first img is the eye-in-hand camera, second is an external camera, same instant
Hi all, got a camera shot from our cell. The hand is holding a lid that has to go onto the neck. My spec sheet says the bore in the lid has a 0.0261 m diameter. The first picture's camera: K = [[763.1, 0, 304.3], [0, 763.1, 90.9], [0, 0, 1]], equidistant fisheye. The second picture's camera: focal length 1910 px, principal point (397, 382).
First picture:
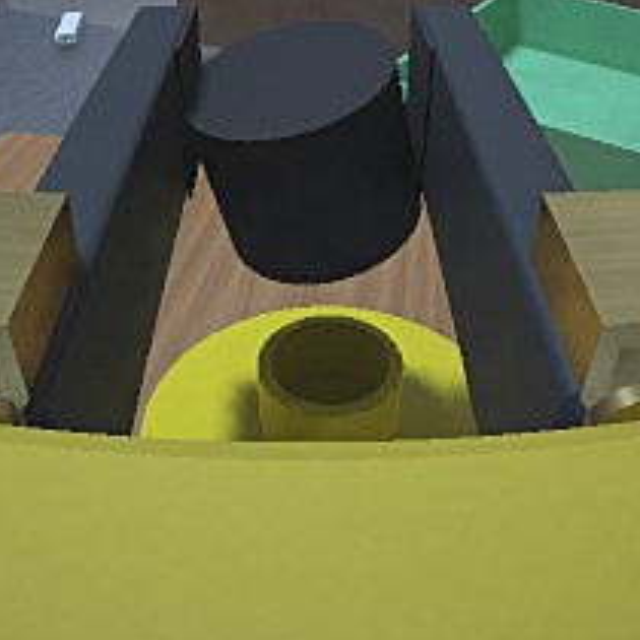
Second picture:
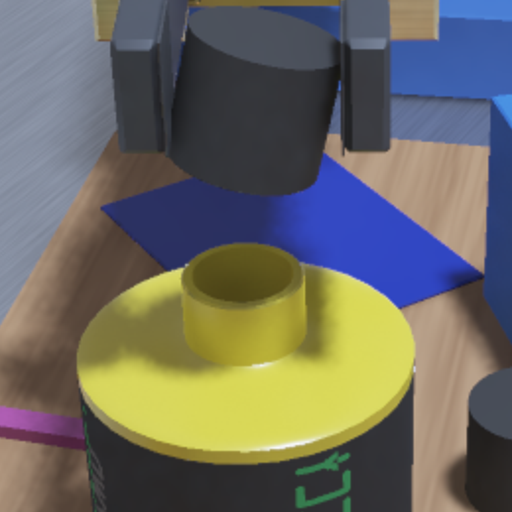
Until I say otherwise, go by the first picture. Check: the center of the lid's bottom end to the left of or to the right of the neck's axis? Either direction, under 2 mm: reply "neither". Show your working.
Leading end at (325, 215), neck at (330, 361)
Gap along the axis ≈ 27.2 mm
Pushed straight on, it lands at (323, 345)
Its miss has a component of 7.5 px to the left
Scale that way ≈ 5.99 px/mm
Offset = 7.5 / 5.99 = 1.3 mm
=> neither
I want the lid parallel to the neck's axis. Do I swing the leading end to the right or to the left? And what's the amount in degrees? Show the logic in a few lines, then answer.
Leading end at (325, 215)
20 mm back along its center line: (294, 104)
If it were straight, that would be at (327, 93)
The difference has a component of 32.4 px to the left
At about 7.41 px/mm, that's 32.4 / 7.41 = 4.4 mm
Its rear end leans asin(4.4 / 20) = 13° that way, so its leading end points to the right
=> 13 degrees left
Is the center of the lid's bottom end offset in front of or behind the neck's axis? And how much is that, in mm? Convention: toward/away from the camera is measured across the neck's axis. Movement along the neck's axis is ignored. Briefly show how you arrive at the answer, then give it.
The first picture: leading end at (325, 215), neck at (330, 361)
The second picture: leading end at (241, 161), neck at (242, 274)
Let g be the gap along the axis, d the offset away from the first picture's camera, and s the offset to the right in the first picture
s ≈ -1.2 mm
In the first picture it looks 21.6 mm out along the axis: 0.7 g + 0.71 d = 21.6
In the second picture it looks 21.0 mm out along the axis: 0.84 g - 0.53 d + 0.06 s = 21.0
Solving: g = 27.3 mm, d = 3.5 mm
=> 3.5 mm behind
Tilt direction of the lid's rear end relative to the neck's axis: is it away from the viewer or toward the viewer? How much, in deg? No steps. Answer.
7 degrees toward
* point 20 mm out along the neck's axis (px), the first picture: (332, 268)
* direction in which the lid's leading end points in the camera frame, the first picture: [0.22, 0.83, 0.51]
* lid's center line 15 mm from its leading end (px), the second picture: (257, 87)
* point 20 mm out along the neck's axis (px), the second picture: (238, 185)
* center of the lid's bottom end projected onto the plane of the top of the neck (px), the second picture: (247, 284)
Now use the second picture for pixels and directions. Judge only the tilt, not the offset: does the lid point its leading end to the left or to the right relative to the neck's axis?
left
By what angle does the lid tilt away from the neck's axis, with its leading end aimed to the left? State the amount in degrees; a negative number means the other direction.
13
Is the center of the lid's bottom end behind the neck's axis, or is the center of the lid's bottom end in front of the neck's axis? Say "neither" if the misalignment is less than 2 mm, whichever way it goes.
in front
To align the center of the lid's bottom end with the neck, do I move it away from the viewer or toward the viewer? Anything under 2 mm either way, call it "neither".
away
